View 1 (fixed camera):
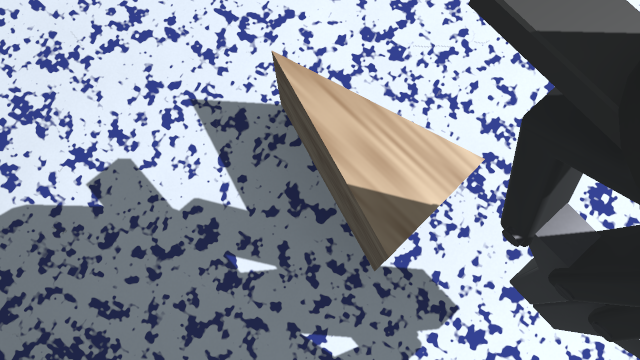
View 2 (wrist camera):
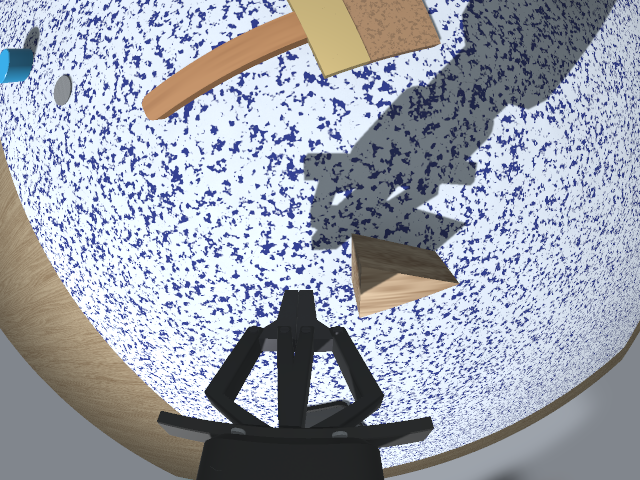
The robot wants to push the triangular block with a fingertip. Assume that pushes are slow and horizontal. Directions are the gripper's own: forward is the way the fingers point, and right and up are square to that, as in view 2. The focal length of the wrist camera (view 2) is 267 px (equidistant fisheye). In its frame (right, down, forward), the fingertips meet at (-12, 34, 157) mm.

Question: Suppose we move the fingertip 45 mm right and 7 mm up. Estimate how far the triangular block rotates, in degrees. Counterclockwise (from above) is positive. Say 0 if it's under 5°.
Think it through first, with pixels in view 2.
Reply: The push goes from (299, 296) to (374, 286).
In view 2, it goes mostly right.
The center of mass is at (387, 271). Projected to the push's height, it's at (393, 283).
The push's line passes through the center of mass.
Pushing right, through the center of mass, slides it with almost no turn.
Answer: 0

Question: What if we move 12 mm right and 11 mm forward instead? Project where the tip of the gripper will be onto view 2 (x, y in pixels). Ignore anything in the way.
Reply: (318, 285)
